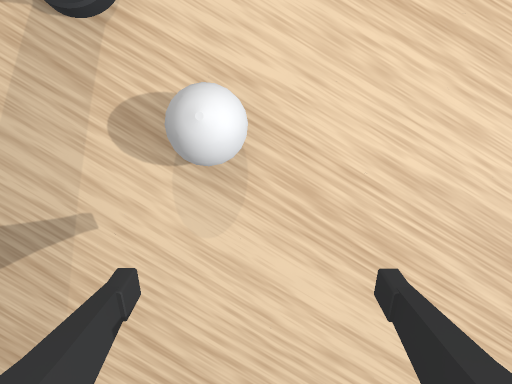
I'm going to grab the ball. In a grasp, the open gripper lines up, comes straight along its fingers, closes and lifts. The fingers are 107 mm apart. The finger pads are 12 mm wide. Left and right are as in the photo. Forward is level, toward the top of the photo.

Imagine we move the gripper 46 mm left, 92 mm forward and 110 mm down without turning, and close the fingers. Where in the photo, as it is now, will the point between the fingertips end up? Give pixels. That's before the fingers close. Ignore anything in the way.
[200, 125]

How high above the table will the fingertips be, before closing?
64 mm

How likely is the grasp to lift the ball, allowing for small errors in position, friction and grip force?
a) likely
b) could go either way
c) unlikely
c

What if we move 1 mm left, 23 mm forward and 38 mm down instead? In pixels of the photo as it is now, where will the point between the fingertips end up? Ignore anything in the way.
[255, 221]

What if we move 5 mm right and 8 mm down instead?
[267, 276]
